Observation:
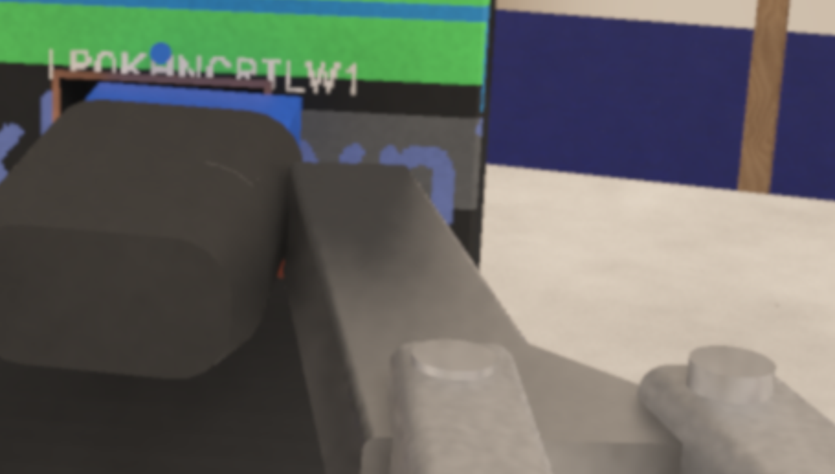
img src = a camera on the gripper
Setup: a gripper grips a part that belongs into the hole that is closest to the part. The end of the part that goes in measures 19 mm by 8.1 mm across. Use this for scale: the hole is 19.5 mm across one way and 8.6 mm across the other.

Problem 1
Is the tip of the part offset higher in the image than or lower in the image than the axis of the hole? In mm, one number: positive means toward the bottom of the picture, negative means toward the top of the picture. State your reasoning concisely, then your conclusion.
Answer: Tip at [199, 131], hole at [160, 127]
Gap along the axis ≈ 0.4 mm
Pushed straight in, it lands at [200, 129]
Its miss has a component of 1.0 px toward the bottom of the picture
Scale that way ≈ 10.35 px/mm
Offset = 1.0 / 10.35 = 0.1 mm
Final answer: 0.1
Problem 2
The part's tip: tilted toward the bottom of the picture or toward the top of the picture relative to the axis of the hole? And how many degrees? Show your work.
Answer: Tip at [199, 131]
30 mm back along its center line: [132, 241]
If it were straight, that would be at [137, 223]
The difference has a component of 18.2 px toward the bottom of the picture
At about 12.32 px/mm, that's 18.2 / 12.32 = 1.5 mm
Its rear end leans asin(1.5 / 30) = 3° that way, so its tip points toward the top of the picture
Final answer: 3° up
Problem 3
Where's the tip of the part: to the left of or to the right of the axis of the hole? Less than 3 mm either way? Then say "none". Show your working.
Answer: Tip at [199, 131], hole at [160, 127]
Gap along the axis ≈ 0.4 mm
Pushed straight in, it lands at [200, 129]
Its miss has a component of 39.6 px right
Scale that way ≈ 10.5 px/mm
Offset = 39.6 / 10.5 = 3.8 mm
Final answer: right
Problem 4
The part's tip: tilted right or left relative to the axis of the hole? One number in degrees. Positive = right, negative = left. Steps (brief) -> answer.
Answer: Tip at [199, 131]
30 mm back along its center line: [132, 241]
If it were straight, that would be at [137, 223]
The difference has a component of 5.3 px left
At about 12.67 px/mm, that's 5.3 / 12.67 = 0.4 mm
Its rear end leans asin(0.4 / 30) = 1° that way, so its tip points right
Final answer: 1
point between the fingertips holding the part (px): [134, 217]
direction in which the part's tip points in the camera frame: [0.18, -0.32, 0.93]
